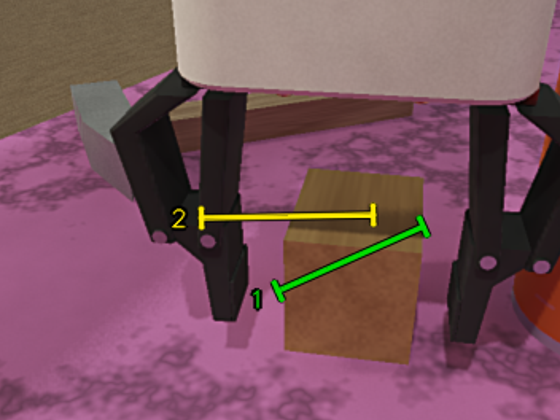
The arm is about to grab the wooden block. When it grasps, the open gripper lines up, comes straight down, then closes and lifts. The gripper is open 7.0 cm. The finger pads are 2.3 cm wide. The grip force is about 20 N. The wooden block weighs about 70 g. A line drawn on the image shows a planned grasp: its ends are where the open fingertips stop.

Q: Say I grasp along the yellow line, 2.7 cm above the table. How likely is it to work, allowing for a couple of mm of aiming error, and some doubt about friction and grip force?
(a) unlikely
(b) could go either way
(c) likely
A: a
